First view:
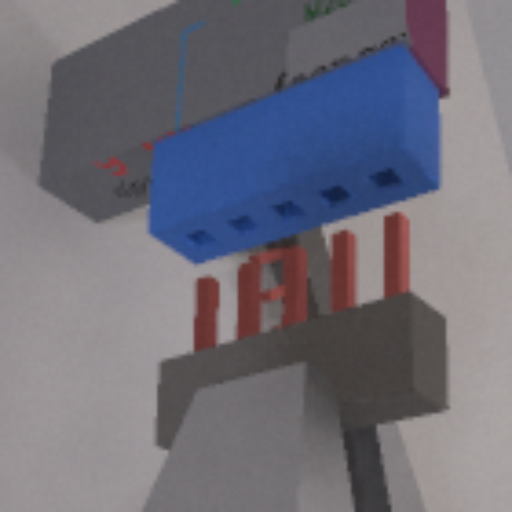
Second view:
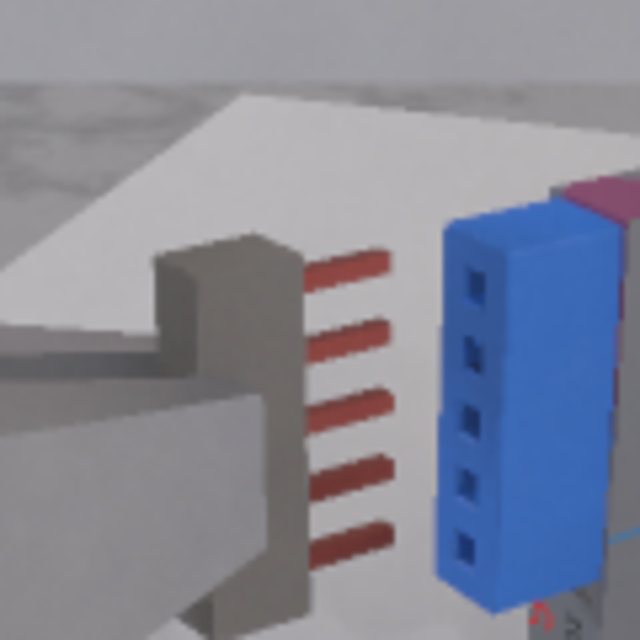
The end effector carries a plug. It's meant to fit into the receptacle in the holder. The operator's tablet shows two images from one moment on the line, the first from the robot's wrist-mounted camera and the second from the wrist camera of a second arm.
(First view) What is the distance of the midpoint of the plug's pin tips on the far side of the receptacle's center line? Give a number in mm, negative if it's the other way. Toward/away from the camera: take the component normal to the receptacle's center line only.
-5
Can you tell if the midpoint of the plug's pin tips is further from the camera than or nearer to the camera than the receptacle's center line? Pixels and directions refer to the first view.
nearer
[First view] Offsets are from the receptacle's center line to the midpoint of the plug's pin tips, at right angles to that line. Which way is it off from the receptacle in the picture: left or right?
Right
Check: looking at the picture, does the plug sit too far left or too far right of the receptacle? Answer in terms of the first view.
Too far right
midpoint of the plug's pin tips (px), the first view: [295, 251]
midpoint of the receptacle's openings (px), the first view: [287, 212]
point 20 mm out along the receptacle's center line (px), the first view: [283, 339]
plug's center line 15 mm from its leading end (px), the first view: [294, 352]
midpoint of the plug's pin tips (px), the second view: [387, 399]
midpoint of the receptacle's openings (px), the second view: [468, 423]
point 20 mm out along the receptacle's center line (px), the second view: [316, 464]
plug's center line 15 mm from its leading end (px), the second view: [271, 430]
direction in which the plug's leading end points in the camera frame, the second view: [0.84, -0.19, 0.50]
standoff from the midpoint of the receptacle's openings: 9 mm
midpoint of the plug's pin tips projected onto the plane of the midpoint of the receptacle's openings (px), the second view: [453, 382]
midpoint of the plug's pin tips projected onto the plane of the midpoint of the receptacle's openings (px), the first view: [297, 194]
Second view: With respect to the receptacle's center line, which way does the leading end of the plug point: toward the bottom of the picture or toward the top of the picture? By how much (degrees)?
up, 0.6°
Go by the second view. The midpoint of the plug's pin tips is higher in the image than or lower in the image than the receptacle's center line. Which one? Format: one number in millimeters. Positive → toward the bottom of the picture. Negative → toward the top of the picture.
-5
